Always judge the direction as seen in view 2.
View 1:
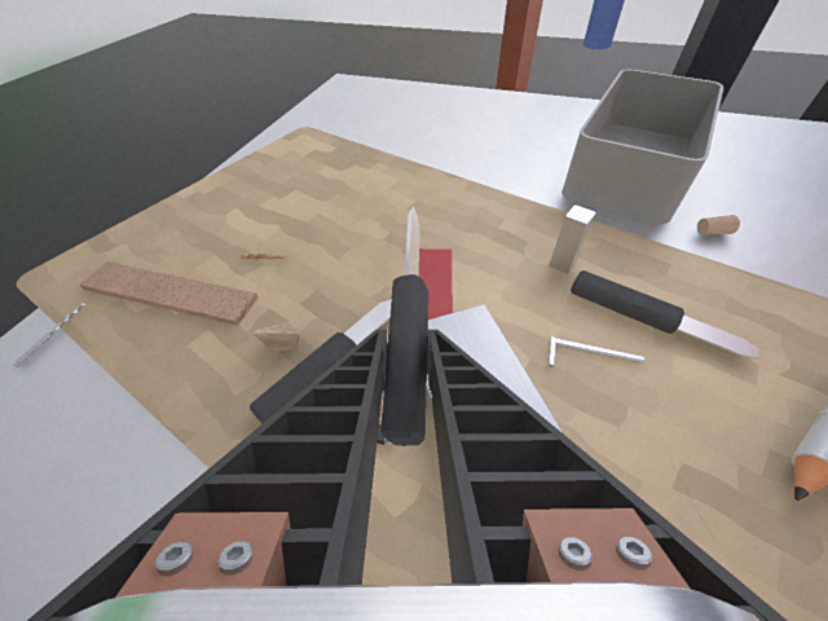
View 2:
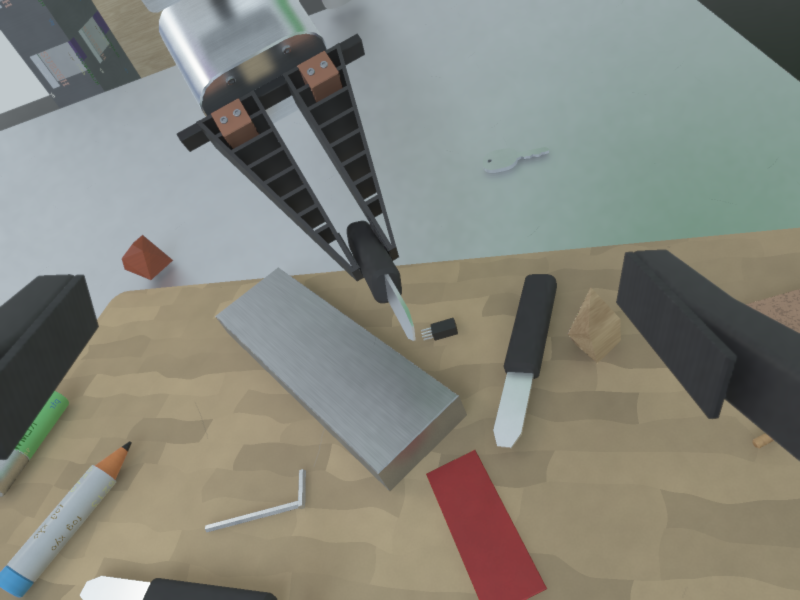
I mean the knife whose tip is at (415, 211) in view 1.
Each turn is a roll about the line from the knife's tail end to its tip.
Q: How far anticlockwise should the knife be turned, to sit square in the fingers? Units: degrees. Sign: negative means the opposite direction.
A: 18

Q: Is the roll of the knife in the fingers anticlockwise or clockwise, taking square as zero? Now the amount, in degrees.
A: Clockwise, 18°
